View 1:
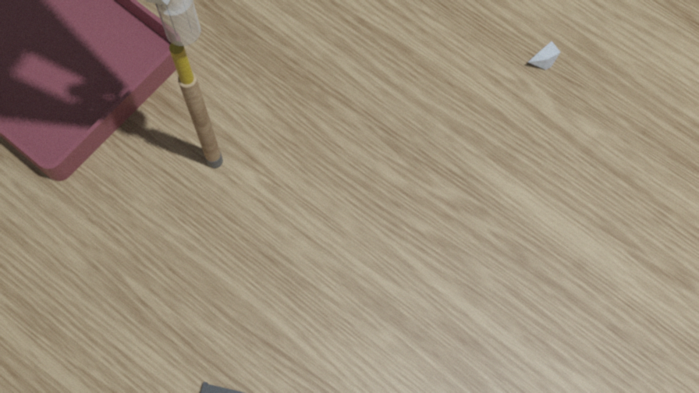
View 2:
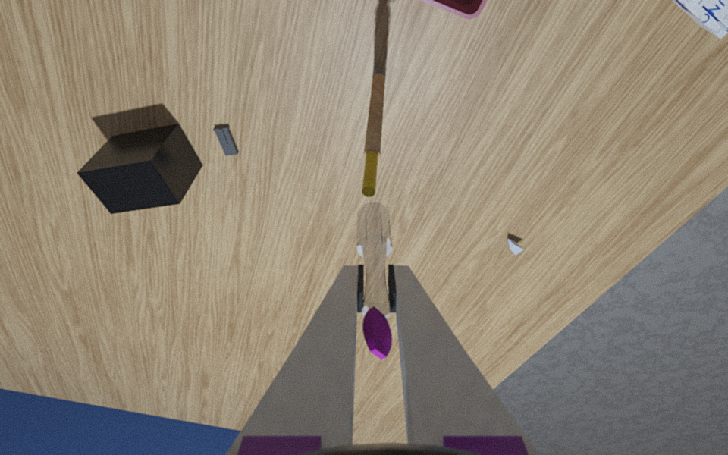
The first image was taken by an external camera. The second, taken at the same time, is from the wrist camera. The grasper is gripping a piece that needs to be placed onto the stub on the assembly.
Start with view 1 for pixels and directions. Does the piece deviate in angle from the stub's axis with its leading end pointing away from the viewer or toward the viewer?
toward
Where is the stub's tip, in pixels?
[176, 47]
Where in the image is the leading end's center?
[183, 31]
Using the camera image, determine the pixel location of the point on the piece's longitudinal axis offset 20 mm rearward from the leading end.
[174, 4]
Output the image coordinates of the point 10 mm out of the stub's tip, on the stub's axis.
[172, 36]
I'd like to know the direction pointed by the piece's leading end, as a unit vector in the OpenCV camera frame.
[0.01, 0.41, 0.91]
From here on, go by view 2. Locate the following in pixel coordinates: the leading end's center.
[373, 215]
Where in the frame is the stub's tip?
[368, 191]
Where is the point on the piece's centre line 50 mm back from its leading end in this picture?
[376, 296]
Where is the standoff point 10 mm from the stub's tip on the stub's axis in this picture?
[367, 205]
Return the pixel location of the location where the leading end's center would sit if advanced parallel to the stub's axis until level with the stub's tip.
[374, 198]
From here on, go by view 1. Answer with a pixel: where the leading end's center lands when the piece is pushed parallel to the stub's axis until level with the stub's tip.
[187, 45]
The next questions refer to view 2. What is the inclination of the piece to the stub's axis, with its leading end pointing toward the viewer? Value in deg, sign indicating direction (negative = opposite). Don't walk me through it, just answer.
-3
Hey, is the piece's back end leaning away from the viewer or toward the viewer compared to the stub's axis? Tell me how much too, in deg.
toward, 3 deg
